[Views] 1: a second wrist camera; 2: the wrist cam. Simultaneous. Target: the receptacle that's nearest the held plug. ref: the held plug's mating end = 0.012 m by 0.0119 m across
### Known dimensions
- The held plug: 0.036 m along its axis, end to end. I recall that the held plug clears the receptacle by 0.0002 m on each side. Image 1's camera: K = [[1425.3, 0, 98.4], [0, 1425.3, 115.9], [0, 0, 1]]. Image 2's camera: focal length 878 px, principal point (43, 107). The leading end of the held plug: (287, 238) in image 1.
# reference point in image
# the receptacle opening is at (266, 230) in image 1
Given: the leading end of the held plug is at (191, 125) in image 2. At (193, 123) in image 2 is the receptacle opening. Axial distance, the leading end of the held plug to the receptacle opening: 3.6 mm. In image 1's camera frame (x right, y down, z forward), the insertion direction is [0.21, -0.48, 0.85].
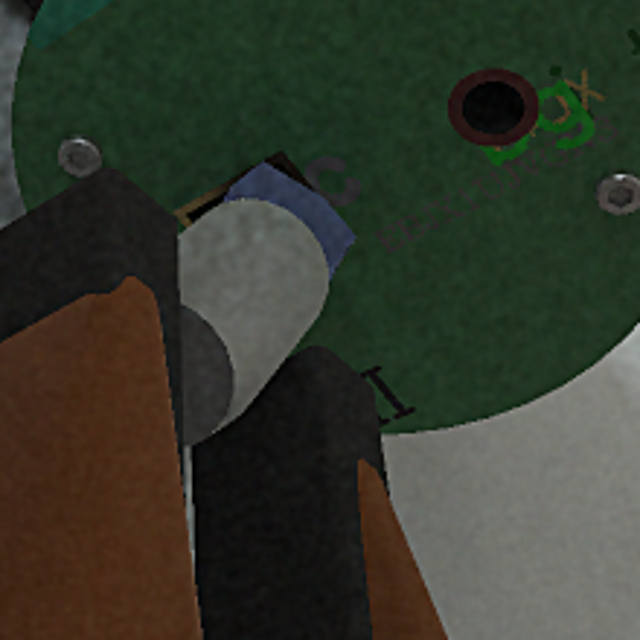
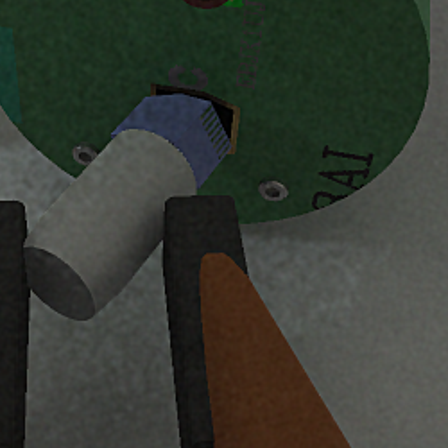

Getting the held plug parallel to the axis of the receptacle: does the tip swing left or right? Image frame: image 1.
Left
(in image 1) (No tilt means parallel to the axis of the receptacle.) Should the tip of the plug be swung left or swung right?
It should be swung left.
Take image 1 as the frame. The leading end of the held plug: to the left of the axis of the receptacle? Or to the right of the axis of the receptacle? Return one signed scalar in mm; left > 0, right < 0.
-2.3
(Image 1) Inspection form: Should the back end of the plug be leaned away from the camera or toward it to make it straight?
The back end should be leaned 13° away from the camera.
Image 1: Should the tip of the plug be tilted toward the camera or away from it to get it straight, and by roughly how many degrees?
Toward the camera, 13°
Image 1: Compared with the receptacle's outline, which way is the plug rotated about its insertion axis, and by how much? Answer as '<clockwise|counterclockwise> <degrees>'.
counterclockwise 30
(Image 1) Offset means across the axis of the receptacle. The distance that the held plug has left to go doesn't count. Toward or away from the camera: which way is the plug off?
Toward the camera
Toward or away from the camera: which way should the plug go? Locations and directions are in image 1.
Away from the camera
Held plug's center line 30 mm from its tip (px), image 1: (185, 343)
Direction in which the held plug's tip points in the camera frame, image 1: [0.40, -0.22, 0.89]
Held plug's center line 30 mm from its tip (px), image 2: (82, 252)
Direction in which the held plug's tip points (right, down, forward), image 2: [0.59, -0.57, 0.57]
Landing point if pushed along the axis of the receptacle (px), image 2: (195, 110)
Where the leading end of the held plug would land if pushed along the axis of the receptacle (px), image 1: (291, 219)
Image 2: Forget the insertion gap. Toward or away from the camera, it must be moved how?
Away from the camera
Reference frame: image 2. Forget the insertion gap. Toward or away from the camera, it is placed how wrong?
Too much toward the camera
